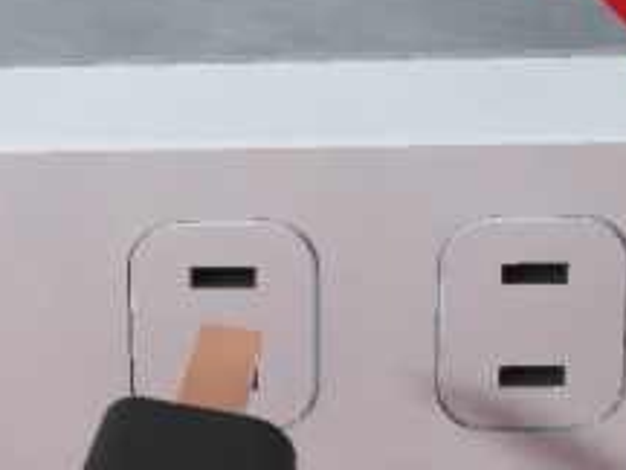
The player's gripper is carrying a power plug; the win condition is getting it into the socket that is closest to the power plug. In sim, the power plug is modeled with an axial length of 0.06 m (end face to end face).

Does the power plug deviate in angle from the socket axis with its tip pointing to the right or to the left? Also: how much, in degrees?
right, 13°
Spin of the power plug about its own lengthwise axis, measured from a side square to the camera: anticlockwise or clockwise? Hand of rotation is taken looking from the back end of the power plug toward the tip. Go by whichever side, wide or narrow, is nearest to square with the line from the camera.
anticlockwise
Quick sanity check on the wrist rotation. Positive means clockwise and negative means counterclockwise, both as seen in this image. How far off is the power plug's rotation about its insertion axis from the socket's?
2°
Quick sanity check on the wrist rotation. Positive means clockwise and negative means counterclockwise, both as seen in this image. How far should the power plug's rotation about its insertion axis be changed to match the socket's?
-2°
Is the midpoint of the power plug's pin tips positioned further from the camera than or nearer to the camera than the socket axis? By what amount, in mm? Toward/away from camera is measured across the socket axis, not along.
nearer, 0.9 mm
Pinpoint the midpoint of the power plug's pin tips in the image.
[230, 386]
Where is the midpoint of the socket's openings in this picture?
[224, 329]
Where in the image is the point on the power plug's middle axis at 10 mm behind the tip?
[213, 450]
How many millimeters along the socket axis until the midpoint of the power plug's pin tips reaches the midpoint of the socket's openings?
11.2 mm
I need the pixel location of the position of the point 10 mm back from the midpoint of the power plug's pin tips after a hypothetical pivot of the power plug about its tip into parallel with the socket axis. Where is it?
[237, 452]
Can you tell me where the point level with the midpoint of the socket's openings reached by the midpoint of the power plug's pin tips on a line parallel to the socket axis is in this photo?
[224, 322]
